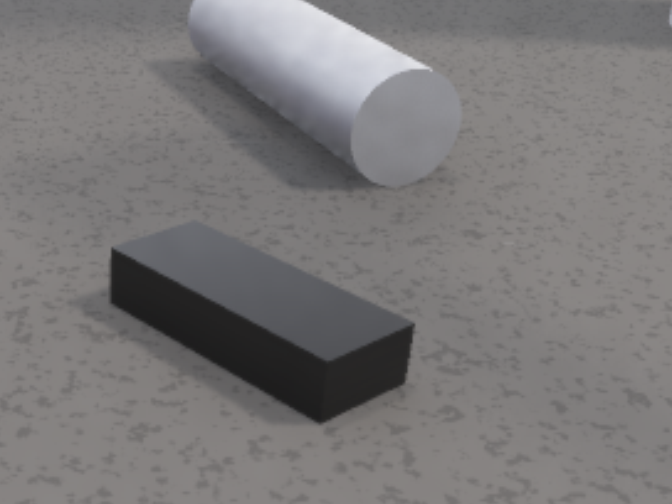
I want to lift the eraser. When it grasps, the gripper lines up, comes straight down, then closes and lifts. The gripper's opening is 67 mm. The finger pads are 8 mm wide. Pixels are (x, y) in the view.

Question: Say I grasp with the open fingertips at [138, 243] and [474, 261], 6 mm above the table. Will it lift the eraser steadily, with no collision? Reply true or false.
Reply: false
